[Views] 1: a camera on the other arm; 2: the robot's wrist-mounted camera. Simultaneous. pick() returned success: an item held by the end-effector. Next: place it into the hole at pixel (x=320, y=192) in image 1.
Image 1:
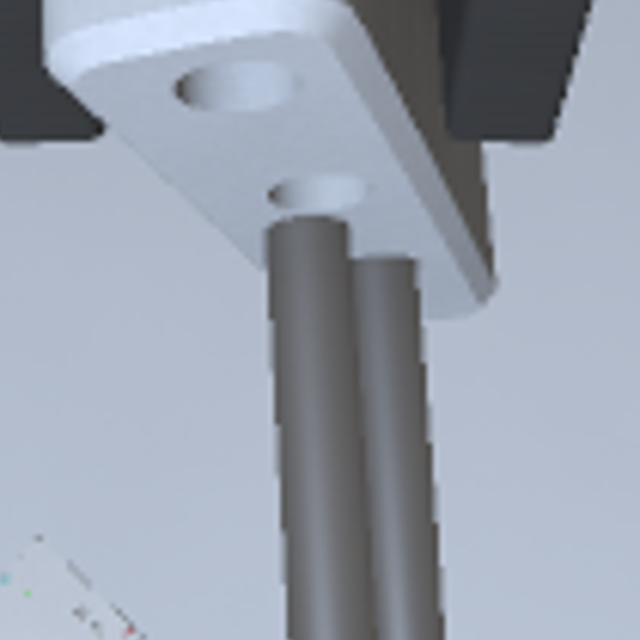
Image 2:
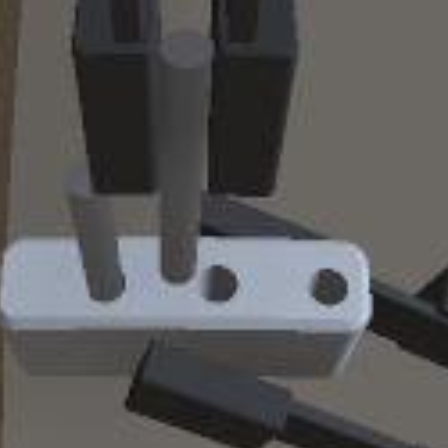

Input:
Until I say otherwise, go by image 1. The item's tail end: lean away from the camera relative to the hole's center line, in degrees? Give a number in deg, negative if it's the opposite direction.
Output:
-0.9
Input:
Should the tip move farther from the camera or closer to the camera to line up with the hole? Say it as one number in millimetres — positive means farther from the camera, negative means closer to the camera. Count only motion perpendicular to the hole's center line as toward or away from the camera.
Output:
-8.4
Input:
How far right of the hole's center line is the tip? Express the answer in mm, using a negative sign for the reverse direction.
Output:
-1.3
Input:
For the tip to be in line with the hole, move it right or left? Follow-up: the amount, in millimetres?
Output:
1.3 mm right
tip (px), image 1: [307, 229]
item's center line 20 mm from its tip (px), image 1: [321, 461]
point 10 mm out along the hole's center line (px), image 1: [329, 313]
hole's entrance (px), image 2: [217, 284]
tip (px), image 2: [177, 269]
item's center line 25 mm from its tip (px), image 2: [180, 206]
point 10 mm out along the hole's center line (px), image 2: [219, 261]
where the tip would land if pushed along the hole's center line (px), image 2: [177, 269]
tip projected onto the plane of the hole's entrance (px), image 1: [306, 227]
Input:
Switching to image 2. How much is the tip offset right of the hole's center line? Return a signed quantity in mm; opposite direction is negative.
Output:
-8.0
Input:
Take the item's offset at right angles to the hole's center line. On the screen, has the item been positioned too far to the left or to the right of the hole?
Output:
It has been positioned too far to the left.
